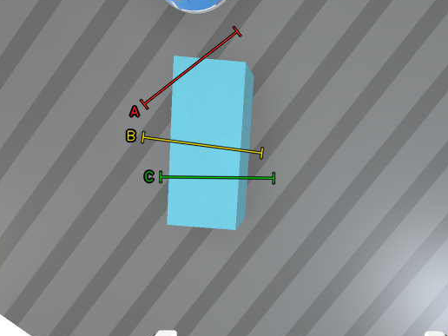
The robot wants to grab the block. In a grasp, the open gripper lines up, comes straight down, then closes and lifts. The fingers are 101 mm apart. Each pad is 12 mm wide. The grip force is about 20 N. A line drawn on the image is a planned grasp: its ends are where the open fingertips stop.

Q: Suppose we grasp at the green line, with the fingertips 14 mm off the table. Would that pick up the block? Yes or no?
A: Yes
